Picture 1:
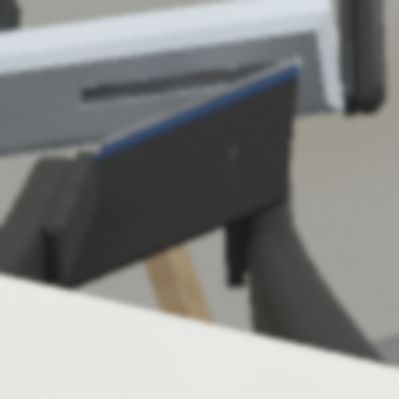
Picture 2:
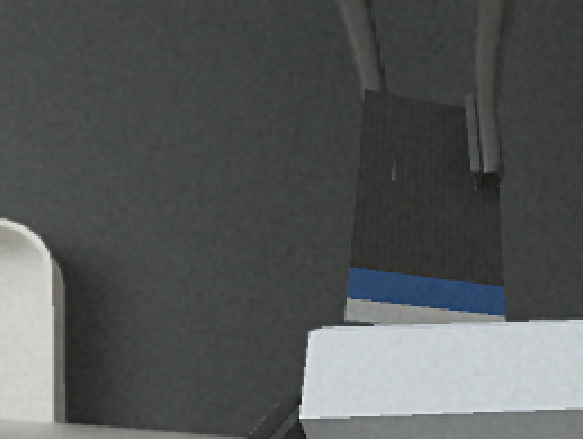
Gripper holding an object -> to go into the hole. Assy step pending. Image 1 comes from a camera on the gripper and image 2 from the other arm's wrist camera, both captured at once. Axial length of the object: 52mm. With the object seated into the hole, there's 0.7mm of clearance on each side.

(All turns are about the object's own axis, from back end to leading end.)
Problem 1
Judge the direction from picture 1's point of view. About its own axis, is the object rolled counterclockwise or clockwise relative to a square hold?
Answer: Counterclockwise
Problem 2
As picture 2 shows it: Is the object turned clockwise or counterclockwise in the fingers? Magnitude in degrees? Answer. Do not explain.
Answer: Clockwise, 22.8°
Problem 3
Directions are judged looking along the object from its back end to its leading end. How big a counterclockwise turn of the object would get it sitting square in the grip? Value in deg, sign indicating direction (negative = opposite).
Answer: -22.8
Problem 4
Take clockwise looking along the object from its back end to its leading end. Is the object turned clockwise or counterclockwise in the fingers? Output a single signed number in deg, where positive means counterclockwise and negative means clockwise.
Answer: 22.8
